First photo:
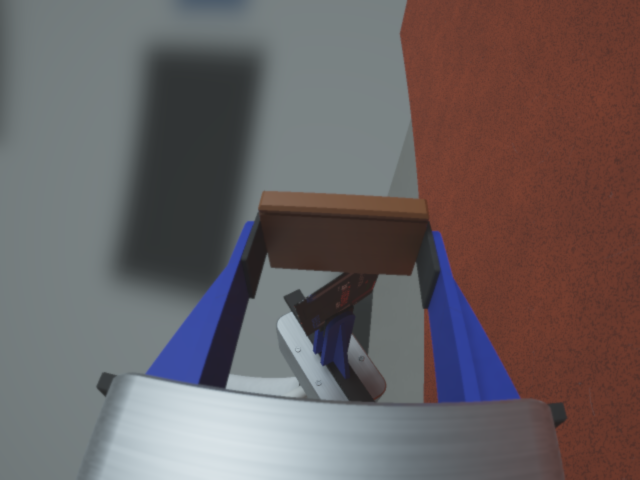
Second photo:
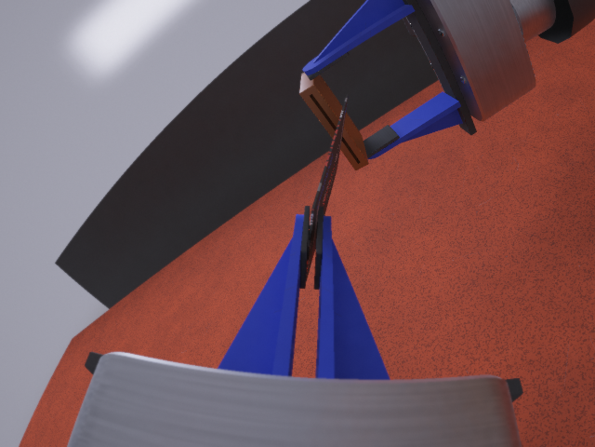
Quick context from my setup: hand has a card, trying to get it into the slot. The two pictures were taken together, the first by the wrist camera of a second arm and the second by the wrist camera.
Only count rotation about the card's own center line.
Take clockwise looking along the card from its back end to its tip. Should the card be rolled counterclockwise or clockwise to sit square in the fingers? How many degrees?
counterclockwise, 2.4°
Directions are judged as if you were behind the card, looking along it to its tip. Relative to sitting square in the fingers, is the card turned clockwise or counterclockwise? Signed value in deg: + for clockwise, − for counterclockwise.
+2.4
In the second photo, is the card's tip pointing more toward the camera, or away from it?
away
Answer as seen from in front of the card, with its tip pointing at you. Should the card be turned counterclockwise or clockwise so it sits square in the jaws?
clockwise
